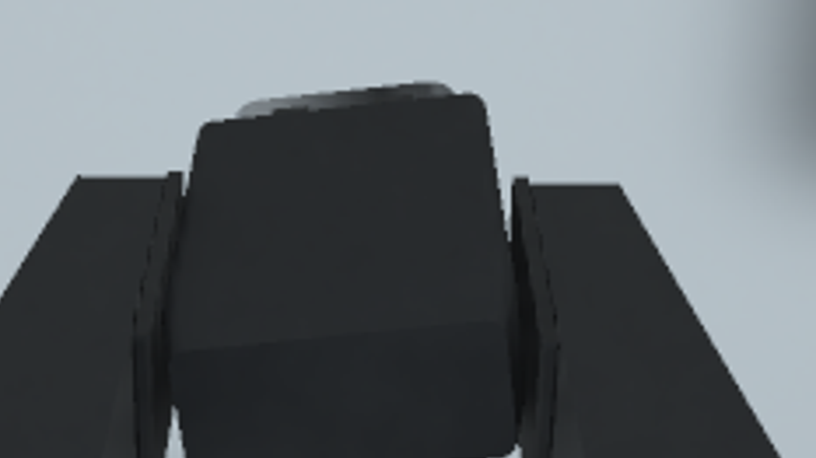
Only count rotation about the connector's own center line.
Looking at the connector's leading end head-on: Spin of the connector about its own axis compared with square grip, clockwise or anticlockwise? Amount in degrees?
7.8 degrees clockwise
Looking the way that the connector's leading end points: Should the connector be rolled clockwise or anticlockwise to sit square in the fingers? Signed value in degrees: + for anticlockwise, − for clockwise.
-7.8
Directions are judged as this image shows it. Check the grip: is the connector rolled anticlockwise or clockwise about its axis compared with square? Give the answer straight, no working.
Anticlockwise
